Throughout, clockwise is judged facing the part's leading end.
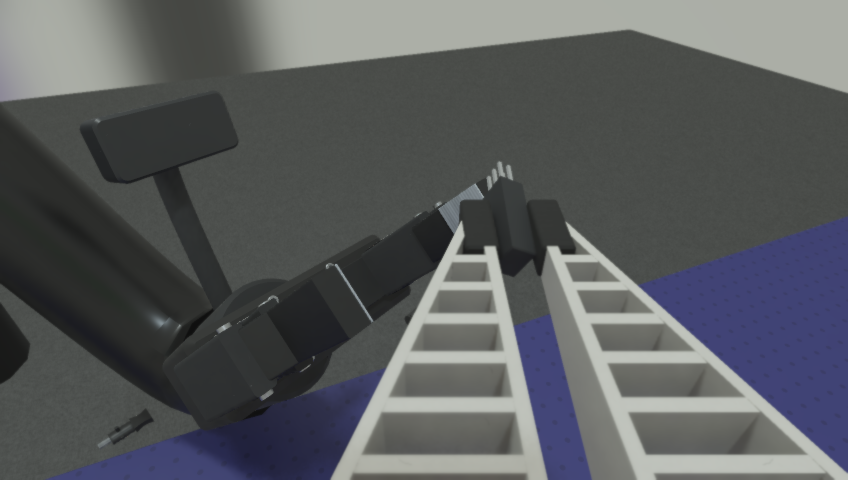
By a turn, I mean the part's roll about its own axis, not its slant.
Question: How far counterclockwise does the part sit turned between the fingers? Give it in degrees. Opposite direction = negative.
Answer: 25.2
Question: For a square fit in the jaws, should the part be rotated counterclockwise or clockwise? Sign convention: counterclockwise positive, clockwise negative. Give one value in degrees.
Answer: -25.2
